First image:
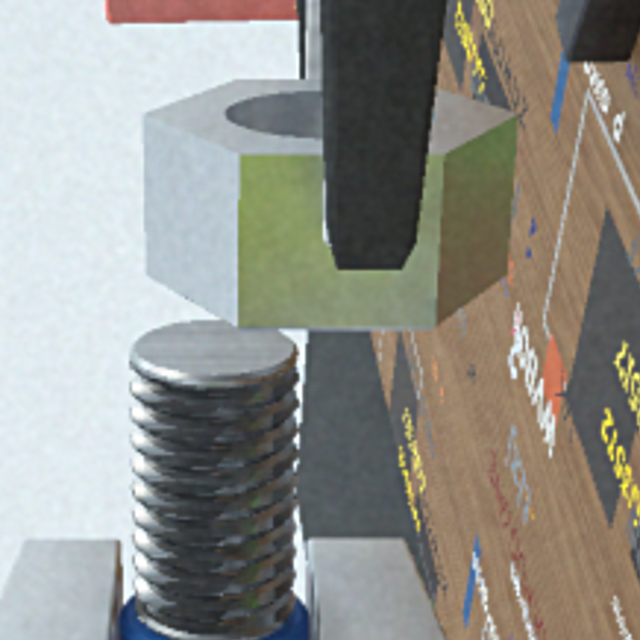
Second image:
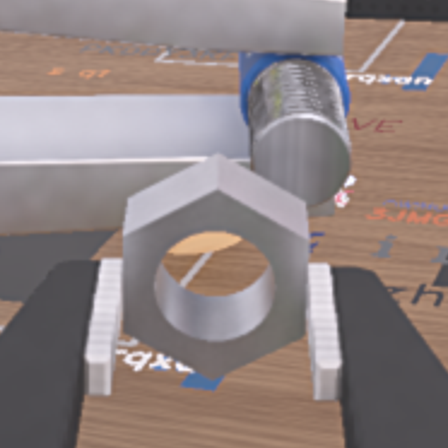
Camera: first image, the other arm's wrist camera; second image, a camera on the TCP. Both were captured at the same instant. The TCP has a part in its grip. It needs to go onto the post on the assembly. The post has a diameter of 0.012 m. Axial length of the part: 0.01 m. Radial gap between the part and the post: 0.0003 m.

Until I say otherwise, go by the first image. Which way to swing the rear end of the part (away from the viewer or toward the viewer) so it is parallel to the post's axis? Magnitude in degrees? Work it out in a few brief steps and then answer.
Leading end at (326, 278)
10 mm back along its center line: (330, 117)
If it were straight, that would be at (330, 117)
The difference has a component of 0.0 px toward the viewer
At about 3.91 px/mm, that's 0.0 / 3.91 = 0.0 mm
Its rear end leans asin(0.0 / 10) = 0° that way
Answer: 0°

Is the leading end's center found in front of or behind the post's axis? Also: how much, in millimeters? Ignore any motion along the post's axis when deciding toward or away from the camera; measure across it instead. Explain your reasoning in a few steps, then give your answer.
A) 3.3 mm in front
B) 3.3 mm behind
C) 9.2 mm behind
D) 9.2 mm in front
The first image: leading end at (326, 278), post at (214, 346)
The second image: leading end at (215, 245), post at (301, 162)
Let g be the gap along the axis, d the offset away from the first image's camera, and s the offset to the right in the first image
s ≈ 7.2 mm
In the first image it looks 4.1 mm out along the axis: 0.94 g + 0.35 d - 0.01 s = 4.1
In the second image it looks -10.3 mm across the axis (right is positive): 0.99 d - 0.17 s = -10.3
Solving: g = 7.9 mm, d = -9.2 mm
Answer: D
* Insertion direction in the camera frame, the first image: [0.00, 0.91, 0.40]
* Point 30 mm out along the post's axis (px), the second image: (314, 280)
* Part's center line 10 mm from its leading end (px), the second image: (214, 286)
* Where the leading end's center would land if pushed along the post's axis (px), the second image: (216, 216)
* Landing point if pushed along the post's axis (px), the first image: (323, 398)
